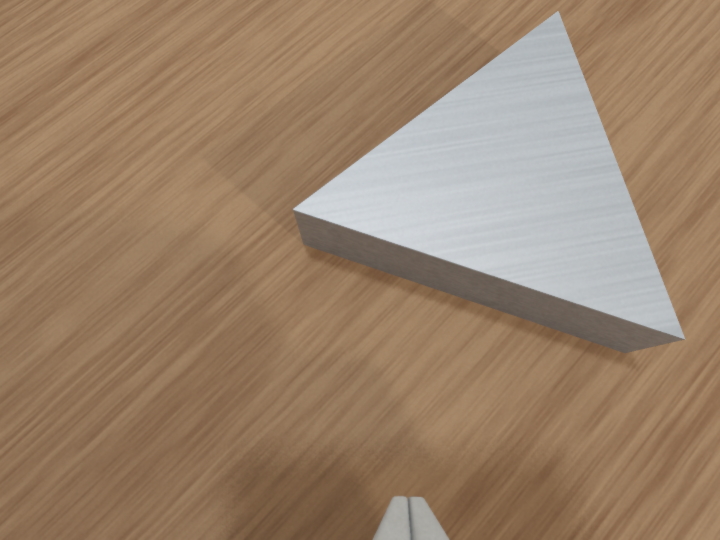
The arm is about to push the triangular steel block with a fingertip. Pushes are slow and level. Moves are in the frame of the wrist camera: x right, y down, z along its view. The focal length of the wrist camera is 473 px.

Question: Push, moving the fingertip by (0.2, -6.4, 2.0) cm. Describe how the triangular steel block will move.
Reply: It slides, and turns clockwise by about 30° (seen from above).
